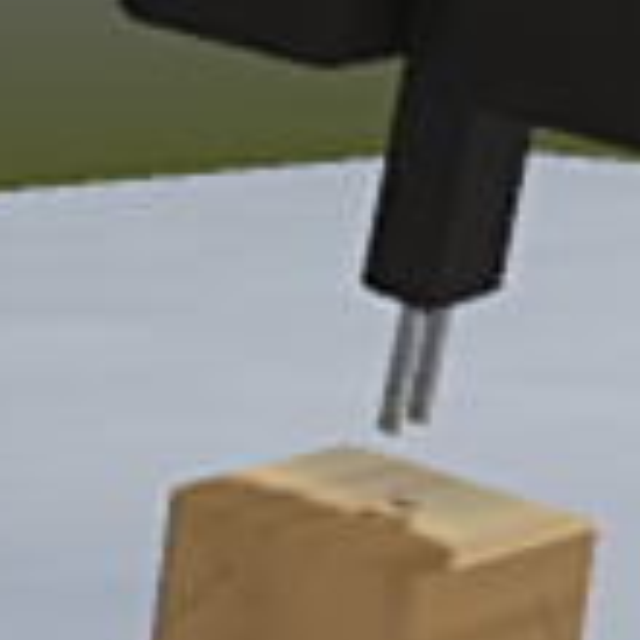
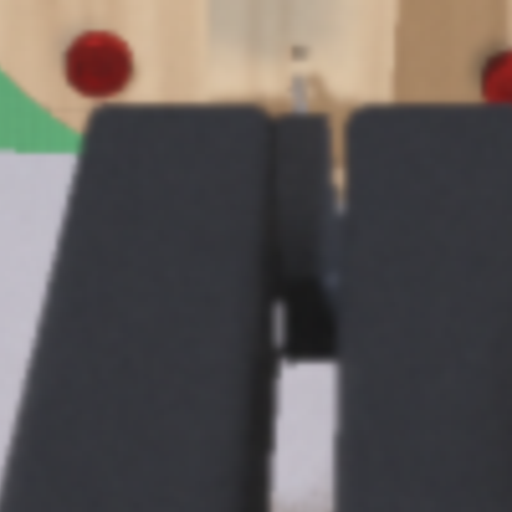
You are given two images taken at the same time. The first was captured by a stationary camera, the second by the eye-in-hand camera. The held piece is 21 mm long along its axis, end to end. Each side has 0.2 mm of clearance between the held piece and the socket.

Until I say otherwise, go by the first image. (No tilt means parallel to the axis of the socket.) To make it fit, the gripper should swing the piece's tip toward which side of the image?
Right

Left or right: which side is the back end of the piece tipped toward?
Right

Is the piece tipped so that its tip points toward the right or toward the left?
Its tip points toward the left.

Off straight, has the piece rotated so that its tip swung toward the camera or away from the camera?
Away from the camera
